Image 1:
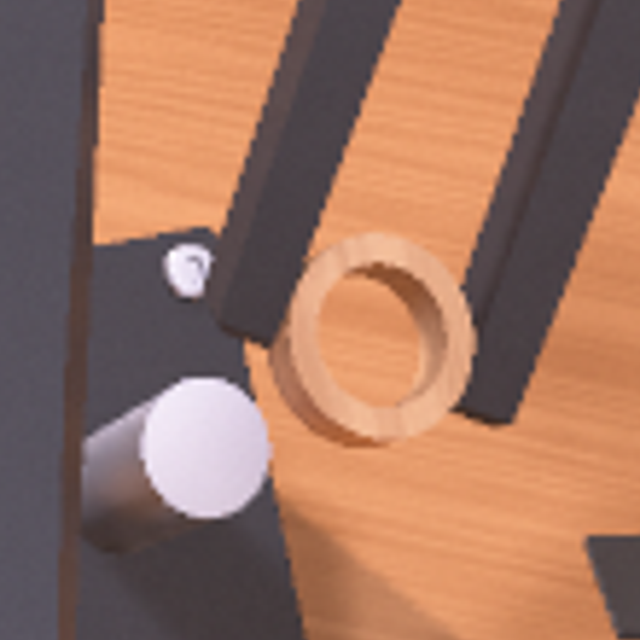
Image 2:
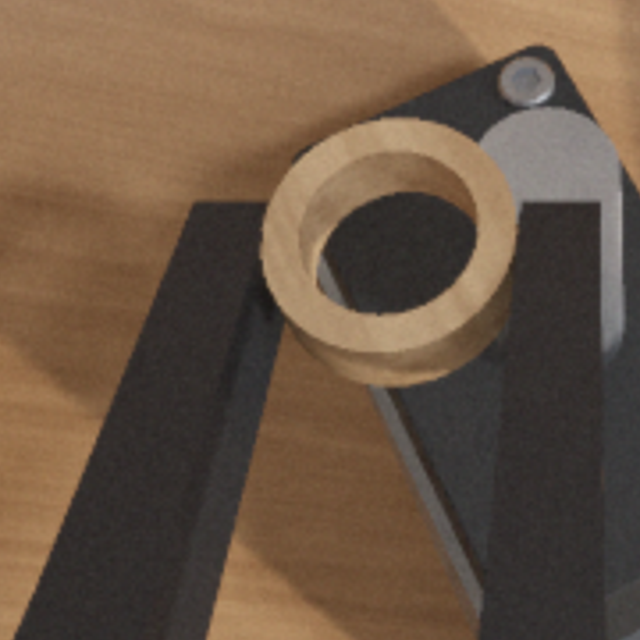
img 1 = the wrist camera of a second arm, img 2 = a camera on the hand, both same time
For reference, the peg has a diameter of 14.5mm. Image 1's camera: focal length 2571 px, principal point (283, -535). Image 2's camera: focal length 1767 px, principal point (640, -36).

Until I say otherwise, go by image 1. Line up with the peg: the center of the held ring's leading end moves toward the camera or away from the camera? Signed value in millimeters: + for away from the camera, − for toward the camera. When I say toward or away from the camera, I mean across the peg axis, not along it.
-17.7

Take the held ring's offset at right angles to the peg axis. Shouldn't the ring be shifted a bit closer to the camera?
Yes
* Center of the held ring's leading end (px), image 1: (356, 346)
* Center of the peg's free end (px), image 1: (206, 446)
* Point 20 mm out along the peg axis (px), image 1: (261, 419)
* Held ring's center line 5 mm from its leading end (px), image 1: (373, 338)
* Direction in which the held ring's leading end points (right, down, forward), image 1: [-0.33, 0.45, 0.83]
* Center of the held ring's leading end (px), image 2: (402, 269)
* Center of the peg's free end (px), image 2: (544, 174)
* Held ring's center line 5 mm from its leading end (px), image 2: (393, 245)
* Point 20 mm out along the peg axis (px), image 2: (534, 67)
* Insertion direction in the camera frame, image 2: [0.00, 0.56, 0.83]
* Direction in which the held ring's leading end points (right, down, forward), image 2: [0.03, 0.56, 0.83]
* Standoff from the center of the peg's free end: 8.1 mm
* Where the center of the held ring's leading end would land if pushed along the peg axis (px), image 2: (412, 306)
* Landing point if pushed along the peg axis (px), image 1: (333, 358)

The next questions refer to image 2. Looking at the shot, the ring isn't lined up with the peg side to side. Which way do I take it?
Right

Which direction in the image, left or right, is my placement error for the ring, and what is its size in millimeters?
Left, 14.2 mm
